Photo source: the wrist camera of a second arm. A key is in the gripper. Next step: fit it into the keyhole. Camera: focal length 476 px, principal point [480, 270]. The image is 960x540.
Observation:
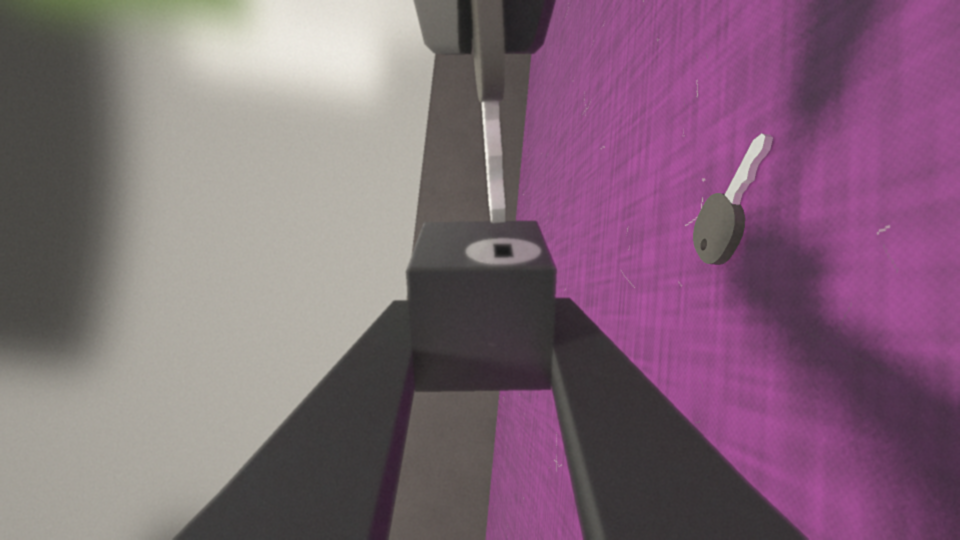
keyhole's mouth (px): [503, 250]
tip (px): [498, 220]
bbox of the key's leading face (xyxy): [491, 218, 505, 222]
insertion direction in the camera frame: [0.02, 0.93, 0.37]
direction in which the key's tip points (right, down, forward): [0.08, 0.92, 0.39]
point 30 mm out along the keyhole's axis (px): [503, 50]
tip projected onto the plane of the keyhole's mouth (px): [498, 230]
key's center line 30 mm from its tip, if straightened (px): [497, 41]
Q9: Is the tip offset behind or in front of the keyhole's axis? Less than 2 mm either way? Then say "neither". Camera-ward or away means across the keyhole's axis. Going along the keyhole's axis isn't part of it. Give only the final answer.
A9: behind
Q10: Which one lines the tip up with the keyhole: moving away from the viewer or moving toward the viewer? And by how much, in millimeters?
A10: toward, 11.2 mm
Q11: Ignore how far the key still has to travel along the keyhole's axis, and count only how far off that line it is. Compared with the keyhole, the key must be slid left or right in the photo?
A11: Right
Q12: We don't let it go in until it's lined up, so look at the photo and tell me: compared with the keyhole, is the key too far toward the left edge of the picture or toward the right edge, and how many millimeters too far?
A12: Toward the left edge, 0.9 mm
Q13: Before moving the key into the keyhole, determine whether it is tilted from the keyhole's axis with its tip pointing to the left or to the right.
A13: right
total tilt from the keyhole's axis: 4°
